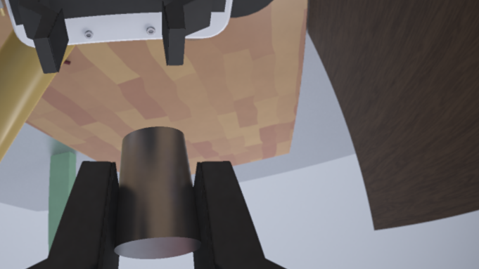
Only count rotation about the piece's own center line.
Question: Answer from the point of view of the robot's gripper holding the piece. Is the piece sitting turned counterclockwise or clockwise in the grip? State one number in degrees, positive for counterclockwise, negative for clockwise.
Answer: 7
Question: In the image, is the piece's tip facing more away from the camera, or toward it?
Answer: away
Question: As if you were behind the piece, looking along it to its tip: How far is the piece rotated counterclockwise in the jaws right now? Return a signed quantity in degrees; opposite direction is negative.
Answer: 7
